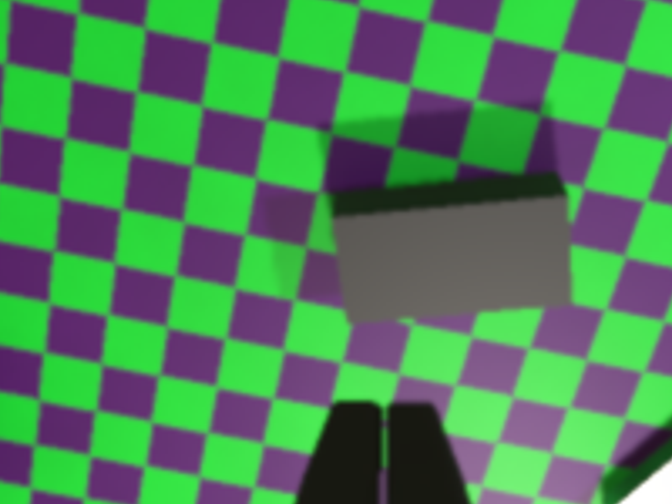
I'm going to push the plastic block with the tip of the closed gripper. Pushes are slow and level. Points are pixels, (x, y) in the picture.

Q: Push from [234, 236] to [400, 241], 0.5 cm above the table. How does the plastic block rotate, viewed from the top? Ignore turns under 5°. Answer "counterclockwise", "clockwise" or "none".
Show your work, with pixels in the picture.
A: In the picture, it goes mostly right.
The center of mass is at [451, 248]. Projected to the push's height, it's at [450, 240].
The push's line passes through the center of mass.
Pushing right, through the center of mass, slides it with almost no turn.
Answer: none
